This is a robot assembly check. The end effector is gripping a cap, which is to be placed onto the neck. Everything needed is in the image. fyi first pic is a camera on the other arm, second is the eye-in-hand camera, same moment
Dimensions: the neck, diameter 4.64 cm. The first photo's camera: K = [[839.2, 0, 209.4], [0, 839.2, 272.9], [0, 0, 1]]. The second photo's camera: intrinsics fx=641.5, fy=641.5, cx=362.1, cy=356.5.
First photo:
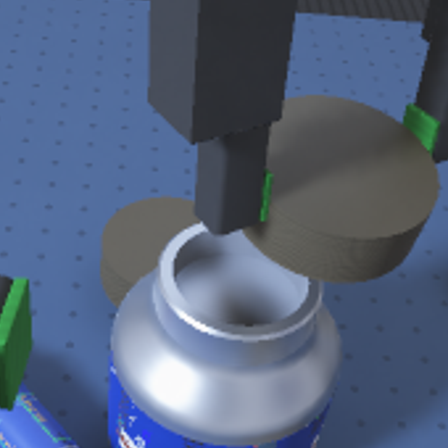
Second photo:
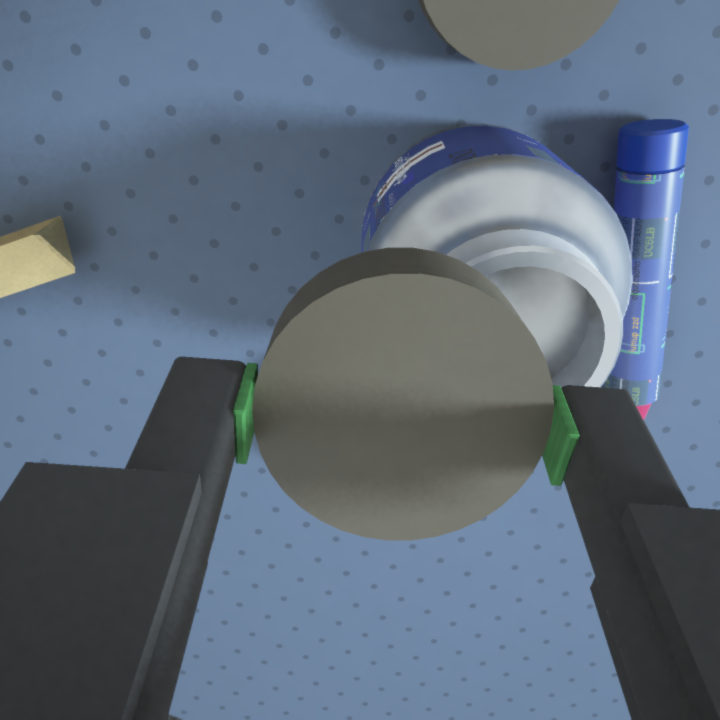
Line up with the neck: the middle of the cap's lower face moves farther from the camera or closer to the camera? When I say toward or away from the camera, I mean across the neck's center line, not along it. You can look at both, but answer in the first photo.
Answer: Closer
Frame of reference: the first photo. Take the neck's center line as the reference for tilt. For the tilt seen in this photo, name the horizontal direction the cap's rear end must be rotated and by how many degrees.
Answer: Left, 4.1°
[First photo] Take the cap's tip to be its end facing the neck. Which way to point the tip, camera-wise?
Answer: Toward the camera.
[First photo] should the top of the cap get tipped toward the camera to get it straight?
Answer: no
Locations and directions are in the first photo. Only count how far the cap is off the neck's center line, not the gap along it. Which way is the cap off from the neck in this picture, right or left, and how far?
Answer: Right, 18.1 mm
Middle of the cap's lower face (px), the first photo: (323, 208)
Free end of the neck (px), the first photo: (240, 273)
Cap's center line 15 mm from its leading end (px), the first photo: (338, 170)
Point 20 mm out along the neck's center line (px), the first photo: (251, 220)
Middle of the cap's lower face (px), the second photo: (397, 375)
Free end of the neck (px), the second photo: (516, 347)
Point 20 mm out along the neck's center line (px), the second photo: (537, 397)
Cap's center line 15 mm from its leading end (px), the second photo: (401, 410)
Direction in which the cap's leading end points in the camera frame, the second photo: [0.00, -0.39, 0.92]
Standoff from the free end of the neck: 12.7 mm
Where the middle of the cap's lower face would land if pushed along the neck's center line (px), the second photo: (395, 346)
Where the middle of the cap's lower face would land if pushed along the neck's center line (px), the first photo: (314, 241)
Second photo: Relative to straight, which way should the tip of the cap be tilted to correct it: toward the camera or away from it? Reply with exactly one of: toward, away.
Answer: toward
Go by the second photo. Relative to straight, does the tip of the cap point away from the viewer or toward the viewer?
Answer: away
